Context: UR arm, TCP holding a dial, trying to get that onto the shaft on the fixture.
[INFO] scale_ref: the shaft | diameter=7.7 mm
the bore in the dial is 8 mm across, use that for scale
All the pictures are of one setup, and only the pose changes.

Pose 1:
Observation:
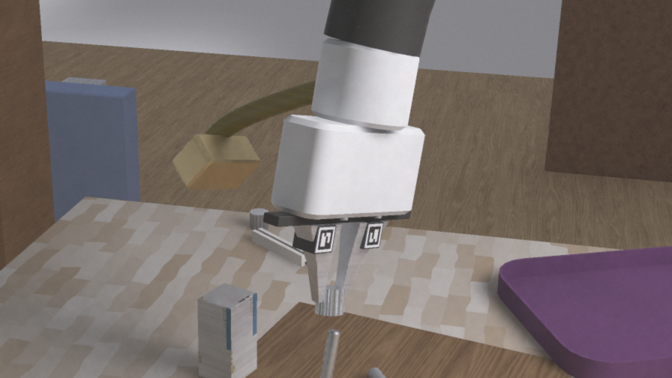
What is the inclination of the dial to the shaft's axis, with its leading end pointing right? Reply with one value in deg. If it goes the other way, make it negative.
+6
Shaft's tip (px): [334, 330]

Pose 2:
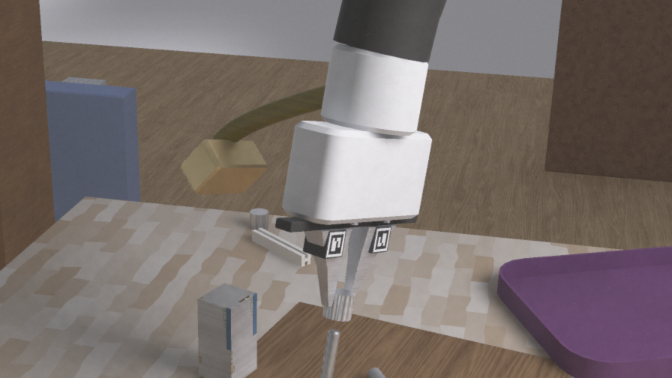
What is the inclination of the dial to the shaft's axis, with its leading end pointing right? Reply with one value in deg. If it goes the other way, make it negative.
0
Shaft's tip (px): [334, 330]

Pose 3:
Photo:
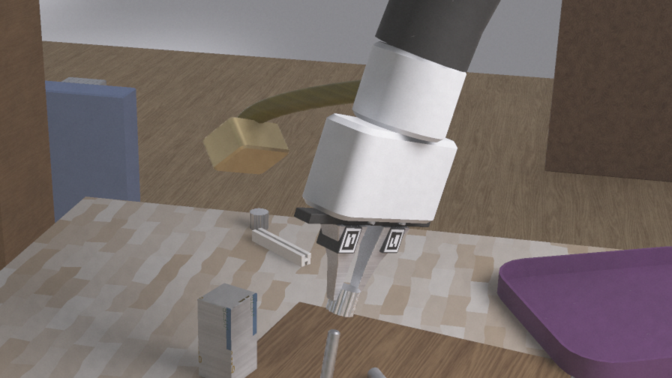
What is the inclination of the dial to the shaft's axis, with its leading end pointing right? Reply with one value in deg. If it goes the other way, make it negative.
-8
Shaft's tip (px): [334, 330]

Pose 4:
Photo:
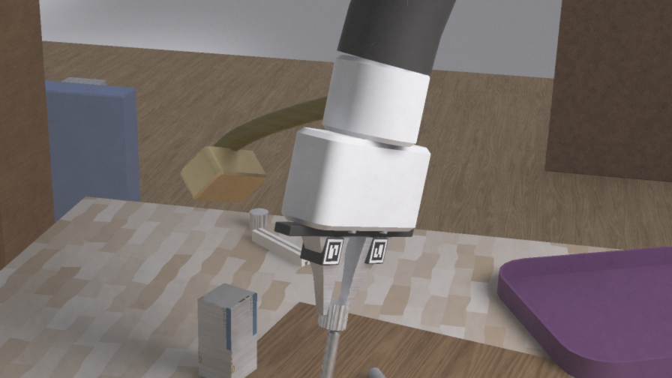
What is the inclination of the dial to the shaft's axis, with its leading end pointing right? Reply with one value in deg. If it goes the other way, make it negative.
0
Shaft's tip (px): [334, 330]

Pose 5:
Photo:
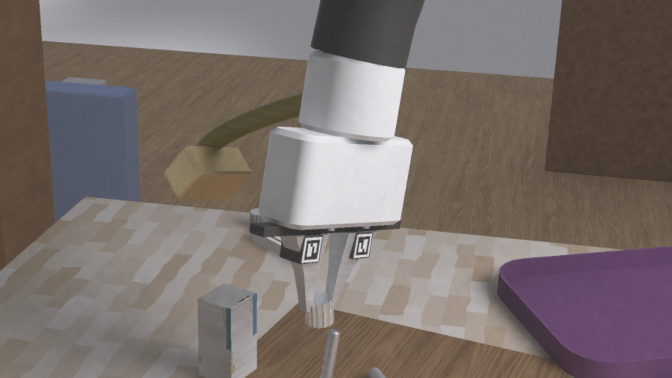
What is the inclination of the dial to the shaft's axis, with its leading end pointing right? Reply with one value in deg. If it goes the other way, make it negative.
+10
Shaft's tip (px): [334, 330]

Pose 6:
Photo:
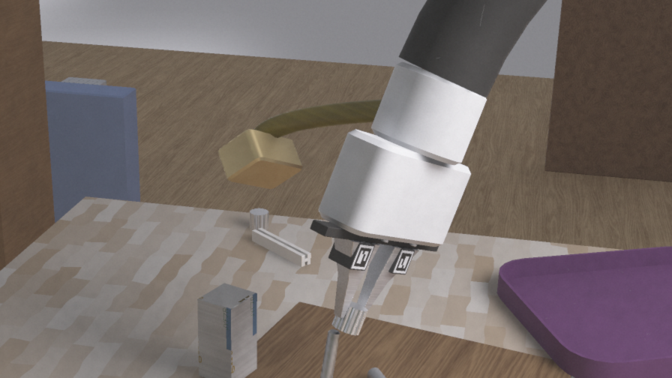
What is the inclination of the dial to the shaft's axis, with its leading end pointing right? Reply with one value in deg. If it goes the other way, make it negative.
-11
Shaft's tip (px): [334, 330]

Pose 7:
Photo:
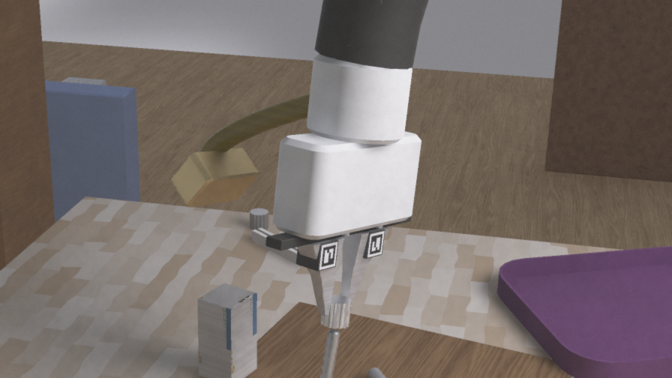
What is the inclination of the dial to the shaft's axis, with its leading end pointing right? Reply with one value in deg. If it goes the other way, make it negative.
+3
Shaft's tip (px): [334, 330]

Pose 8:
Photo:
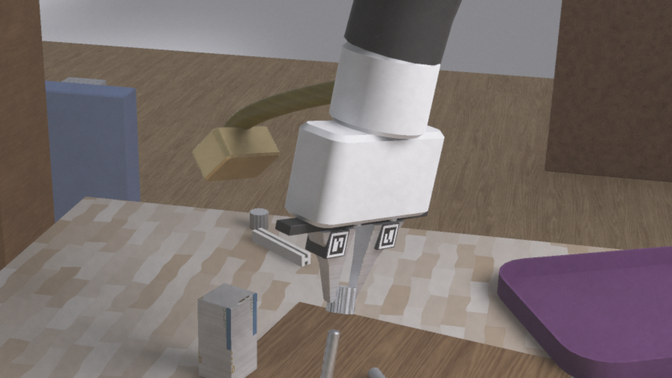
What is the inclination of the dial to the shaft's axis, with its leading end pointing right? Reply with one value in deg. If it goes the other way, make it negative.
+3
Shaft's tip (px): [334, 330]
